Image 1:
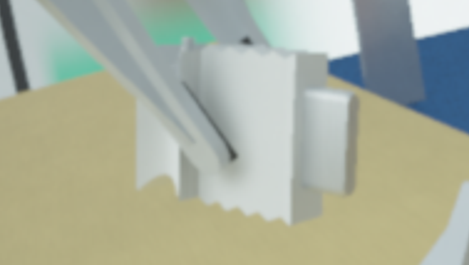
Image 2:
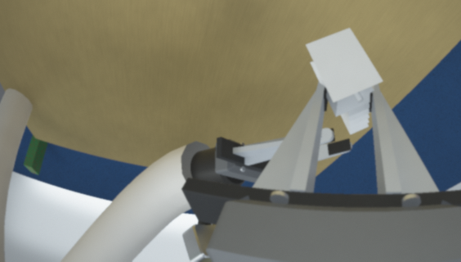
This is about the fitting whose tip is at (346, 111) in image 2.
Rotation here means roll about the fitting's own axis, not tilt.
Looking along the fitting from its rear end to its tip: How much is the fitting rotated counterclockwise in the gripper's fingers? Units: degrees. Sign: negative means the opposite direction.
25

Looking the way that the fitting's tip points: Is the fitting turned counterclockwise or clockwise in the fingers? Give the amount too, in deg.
Counterclockwise, 25 degrees

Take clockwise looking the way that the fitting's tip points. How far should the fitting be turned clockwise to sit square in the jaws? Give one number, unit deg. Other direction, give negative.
25
